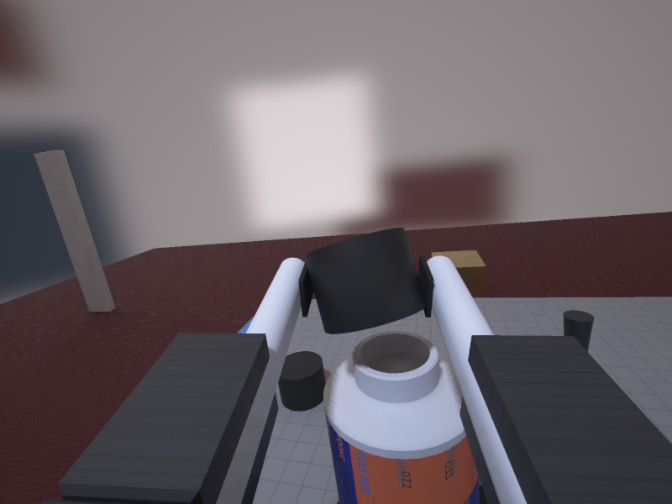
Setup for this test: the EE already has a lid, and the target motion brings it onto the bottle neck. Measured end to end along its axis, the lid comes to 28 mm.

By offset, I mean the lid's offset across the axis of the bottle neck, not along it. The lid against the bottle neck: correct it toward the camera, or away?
away
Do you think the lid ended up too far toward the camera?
Yes
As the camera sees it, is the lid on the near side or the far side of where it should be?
the near side
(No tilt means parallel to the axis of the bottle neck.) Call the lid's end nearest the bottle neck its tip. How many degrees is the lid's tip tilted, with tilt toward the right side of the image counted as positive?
11°
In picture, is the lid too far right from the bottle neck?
No
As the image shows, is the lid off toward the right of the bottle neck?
No
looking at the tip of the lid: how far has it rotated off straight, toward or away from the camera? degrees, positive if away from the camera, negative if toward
-19°
